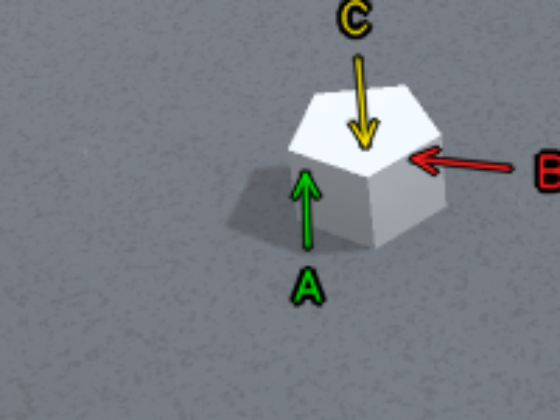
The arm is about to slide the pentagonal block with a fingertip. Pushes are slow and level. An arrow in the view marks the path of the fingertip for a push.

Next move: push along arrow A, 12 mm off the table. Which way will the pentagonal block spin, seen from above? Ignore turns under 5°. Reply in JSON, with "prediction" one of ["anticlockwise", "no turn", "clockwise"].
{"prediction": "clockwise"}
